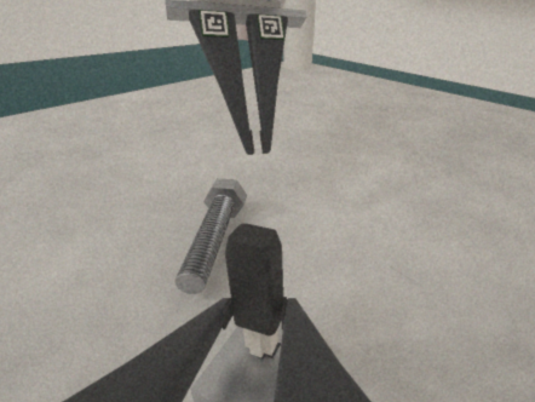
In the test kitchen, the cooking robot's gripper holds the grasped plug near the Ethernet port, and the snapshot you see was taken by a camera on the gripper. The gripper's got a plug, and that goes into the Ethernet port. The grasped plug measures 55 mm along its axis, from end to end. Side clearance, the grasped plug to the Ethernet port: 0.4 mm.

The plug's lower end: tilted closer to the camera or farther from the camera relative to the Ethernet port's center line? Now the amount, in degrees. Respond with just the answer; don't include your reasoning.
6° closer

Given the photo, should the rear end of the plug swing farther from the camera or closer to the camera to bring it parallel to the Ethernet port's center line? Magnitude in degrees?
6° closer

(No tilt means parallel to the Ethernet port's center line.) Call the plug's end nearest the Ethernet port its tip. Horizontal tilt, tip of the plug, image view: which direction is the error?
Right

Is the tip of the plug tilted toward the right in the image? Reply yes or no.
yes

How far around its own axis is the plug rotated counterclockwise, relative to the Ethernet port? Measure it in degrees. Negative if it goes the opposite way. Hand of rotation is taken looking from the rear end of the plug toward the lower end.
7

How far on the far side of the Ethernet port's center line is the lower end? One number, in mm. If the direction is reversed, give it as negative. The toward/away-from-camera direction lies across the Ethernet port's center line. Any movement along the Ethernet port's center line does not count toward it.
-1.8

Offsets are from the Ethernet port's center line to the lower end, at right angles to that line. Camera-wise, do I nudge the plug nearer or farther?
farther

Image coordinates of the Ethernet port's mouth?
(264, 344)

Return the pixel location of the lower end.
(261, 344)

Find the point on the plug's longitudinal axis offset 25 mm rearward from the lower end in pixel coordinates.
(258, 299)

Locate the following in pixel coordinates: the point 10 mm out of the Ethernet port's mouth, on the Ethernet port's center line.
(264, 330)

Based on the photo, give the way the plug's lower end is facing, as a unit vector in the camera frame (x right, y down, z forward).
[0.00, 0.89, 0.45]

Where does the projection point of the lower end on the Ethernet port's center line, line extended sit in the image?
(264, 340)

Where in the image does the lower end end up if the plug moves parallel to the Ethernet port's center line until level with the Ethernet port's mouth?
(261, 348)
